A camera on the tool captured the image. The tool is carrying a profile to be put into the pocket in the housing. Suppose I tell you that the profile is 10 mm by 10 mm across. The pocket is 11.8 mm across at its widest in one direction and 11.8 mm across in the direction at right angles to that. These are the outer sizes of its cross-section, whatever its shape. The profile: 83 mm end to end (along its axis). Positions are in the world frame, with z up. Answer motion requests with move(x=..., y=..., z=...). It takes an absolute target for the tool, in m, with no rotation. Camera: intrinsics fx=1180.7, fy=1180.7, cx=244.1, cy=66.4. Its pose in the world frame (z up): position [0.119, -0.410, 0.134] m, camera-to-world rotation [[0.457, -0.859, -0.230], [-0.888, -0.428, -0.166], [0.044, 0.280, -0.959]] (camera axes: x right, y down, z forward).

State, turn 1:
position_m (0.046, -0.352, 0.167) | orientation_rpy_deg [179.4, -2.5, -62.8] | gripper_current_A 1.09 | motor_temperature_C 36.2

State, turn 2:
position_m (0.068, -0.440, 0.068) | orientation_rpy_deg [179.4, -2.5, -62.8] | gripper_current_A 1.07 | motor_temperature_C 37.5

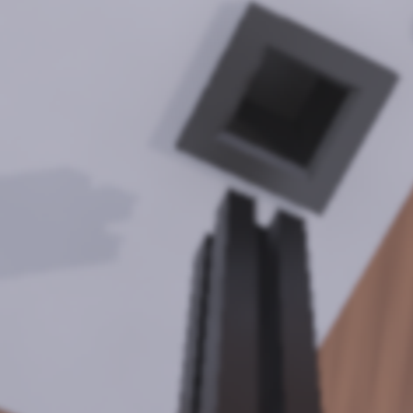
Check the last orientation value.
[179.4, -2.5, -62.8]

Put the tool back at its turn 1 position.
move(x=0.046, y=-0.352, z=0.167)

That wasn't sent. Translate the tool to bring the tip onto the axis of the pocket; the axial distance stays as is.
move(x=0.081, y=-0.439, z=0.068)

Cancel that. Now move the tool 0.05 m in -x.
move(x=0.018, y=-0.440, z=0.068)
